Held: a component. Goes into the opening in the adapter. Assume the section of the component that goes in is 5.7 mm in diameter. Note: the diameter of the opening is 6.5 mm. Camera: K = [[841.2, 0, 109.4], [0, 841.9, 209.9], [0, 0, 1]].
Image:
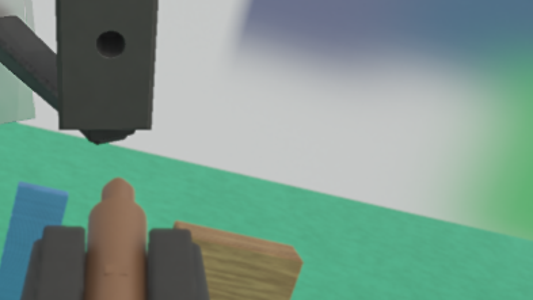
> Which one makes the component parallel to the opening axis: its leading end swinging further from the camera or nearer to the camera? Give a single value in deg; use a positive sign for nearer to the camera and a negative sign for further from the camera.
+1
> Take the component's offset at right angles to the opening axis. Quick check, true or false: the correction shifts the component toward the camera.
False
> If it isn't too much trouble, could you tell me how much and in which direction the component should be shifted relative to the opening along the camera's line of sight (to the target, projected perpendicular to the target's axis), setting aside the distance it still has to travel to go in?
1 mm away from the camera
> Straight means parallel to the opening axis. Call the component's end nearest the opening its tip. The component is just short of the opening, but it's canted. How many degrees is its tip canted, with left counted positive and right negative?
-3°
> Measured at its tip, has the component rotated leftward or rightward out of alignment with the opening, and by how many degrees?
Rightward, 3°
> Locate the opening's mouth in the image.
(110, 44)
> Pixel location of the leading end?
(118, 184)
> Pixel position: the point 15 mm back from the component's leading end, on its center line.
(116, 239)
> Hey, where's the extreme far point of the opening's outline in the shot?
(111, 57)
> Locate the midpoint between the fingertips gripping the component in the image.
(116, 257)
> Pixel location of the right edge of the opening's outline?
(125, 44)
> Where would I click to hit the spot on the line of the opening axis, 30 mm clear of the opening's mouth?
(114, 115)
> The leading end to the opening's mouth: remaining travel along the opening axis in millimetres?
55 mm
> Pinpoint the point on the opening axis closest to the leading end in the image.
(119, 191)
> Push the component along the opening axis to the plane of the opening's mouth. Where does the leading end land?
(110, 39)
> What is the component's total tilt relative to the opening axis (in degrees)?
3
